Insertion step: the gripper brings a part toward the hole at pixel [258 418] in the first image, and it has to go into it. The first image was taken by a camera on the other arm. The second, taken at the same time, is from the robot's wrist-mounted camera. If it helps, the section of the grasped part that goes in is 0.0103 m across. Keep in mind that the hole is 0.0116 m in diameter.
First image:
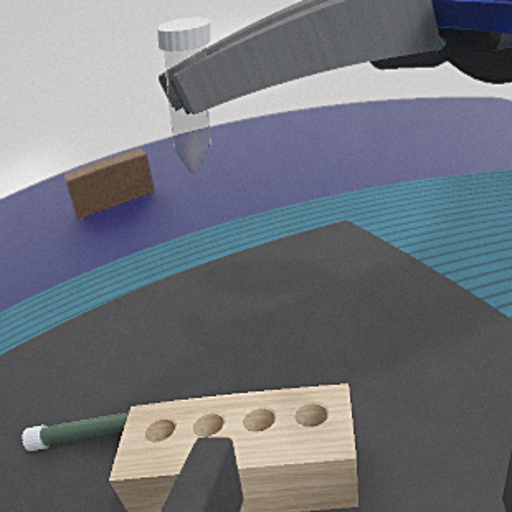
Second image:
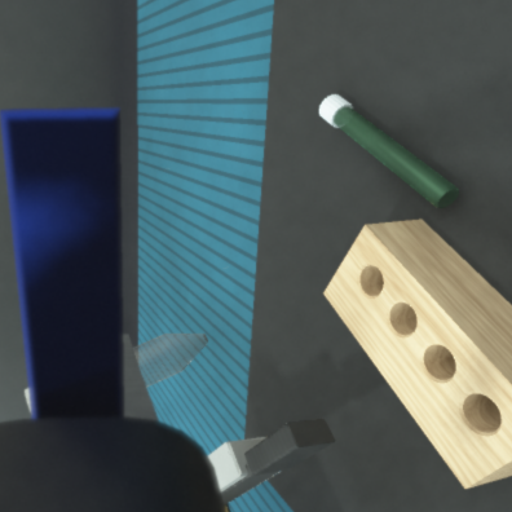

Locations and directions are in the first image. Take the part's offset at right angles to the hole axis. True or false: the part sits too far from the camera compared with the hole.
True
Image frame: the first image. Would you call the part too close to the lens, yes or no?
No
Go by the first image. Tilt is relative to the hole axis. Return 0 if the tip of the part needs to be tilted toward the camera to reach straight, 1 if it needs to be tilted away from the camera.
0
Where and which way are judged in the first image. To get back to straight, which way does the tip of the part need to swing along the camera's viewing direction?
Toward the camera
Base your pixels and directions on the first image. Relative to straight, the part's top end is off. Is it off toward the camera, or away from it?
toward
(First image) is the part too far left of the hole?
yes
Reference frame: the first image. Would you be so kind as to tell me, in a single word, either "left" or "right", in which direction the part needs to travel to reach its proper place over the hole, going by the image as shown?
right
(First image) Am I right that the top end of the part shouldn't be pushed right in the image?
Yes
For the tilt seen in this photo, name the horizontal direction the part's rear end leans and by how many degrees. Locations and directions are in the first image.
Right, 3°
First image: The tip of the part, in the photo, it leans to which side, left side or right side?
left
